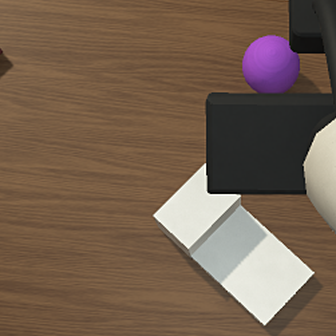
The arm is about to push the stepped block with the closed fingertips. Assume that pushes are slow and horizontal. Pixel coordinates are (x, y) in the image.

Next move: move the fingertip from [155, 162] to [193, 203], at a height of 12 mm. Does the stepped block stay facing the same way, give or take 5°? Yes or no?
Yes
